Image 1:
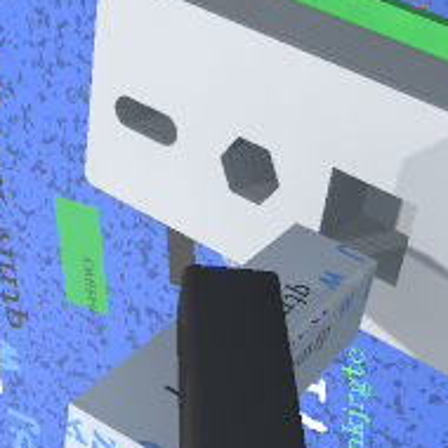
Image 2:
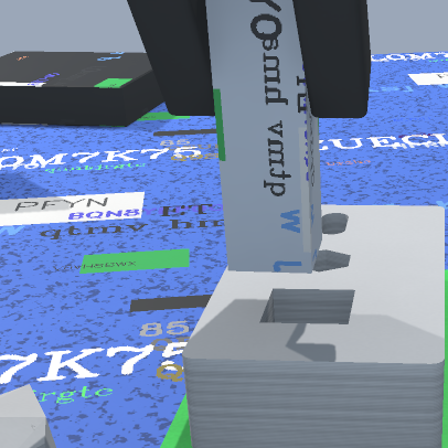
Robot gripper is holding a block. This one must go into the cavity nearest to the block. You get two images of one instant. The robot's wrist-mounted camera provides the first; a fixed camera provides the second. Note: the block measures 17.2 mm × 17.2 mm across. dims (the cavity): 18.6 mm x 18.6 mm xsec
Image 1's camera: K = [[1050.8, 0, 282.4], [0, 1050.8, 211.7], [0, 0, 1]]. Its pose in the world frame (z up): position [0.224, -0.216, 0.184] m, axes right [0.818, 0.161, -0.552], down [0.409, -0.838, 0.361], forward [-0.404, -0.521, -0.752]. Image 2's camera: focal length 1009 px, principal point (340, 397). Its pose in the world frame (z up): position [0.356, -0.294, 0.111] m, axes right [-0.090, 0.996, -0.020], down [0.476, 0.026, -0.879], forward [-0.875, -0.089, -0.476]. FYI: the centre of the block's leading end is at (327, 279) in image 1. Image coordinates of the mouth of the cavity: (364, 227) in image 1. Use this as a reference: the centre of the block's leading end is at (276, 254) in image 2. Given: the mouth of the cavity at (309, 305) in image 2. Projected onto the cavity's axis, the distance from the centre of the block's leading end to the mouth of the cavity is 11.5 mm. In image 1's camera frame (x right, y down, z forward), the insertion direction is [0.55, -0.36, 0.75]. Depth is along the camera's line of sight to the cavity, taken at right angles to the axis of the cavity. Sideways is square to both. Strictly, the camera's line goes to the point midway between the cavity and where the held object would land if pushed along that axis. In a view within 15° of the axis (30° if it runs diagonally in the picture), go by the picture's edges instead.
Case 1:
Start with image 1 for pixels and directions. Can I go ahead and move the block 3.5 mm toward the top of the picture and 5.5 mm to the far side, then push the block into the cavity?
Not yet. That move goes the wrong way. Tilt the block's tail end 2.8 degrees toward the top of the picture and 2.3 degrees to the far side, pivoting on its tip. Shift the block 3.5 mm toward the top of the picture and 5.5 mm to the near side. Then guide it straight in.
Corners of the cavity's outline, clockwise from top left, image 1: (332, 166), (417, 206), (395, 287), (315, 246)
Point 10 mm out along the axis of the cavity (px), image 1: (337, 247)
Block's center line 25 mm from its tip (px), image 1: (257, 343)
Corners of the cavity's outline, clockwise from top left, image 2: (272, 288), (355, 289), (348, 324), (259, 322)
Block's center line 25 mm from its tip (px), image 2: (270, 138)
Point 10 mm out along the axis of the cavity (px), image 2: (307, 261)
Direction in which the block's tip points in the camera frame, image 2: [0.02, 0.85, 0.53]
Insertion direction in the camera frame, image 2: [0.02, 0.88, 0.48]
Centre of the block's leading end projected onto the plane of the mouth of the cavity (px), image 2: (279, 305)
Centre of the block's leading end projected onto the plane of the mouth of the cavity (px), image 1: (357, 255)
